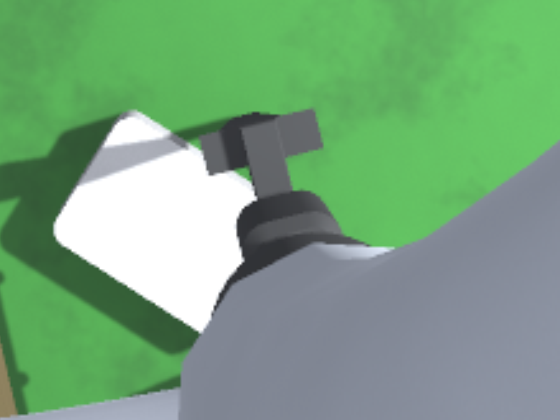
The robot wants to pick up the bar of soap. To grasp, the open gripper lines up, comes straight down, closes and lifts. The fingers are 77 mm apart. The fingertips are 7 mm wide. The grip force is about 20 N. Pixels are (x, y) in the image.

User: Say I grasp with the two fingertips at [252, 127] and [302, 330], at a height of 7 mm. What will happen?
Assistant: It slips out as the fingers close.
